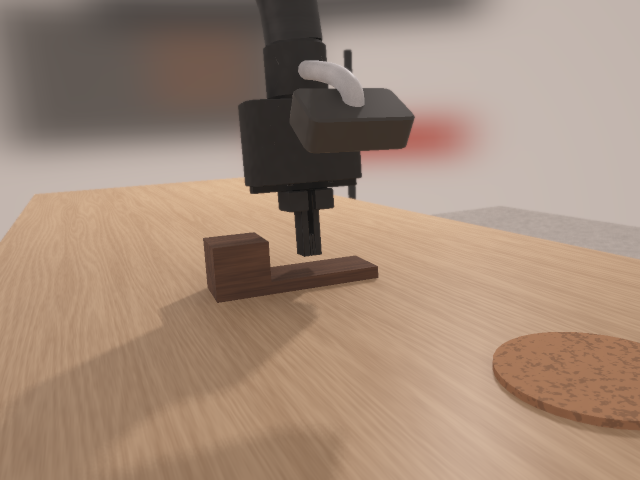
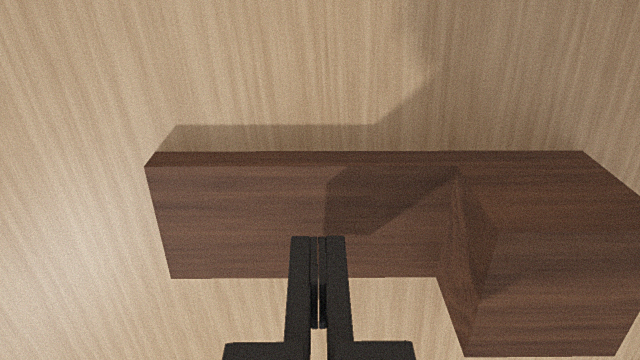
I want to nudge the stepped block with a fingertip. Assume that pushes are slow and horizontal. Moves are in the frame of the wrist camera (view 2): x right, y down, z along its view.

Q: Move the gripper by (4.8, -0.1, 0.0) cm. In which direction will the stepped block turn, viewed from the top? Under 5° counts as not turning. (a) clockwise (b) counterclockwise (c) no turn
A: c
